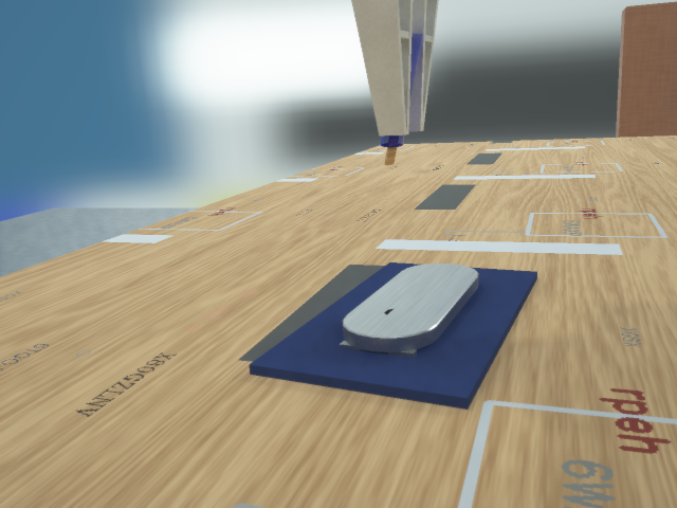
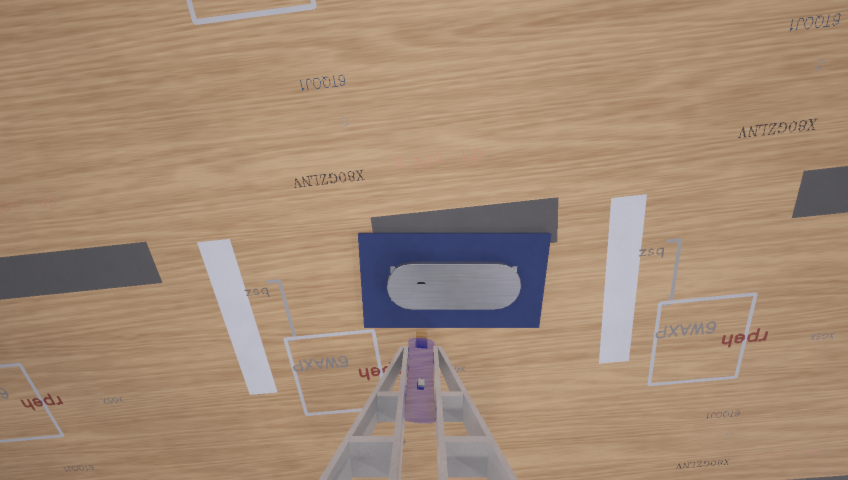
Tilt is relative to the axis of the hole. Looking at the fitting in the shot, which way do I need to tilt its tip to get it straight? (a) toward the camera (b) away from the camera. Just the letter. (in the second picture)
b
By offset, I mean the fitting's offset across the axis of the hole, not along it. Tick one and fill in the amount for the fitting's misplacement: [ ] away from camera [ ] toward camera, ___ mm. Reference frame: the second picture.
Away from camera, 1.8 mm
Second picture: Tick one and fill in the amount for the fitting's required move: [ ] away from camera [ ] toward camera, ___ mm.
Toward camera, 1.8 mm
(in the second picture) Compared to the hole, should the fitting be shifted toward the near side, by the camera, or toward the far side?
Toward the near side, 1.8 mm.
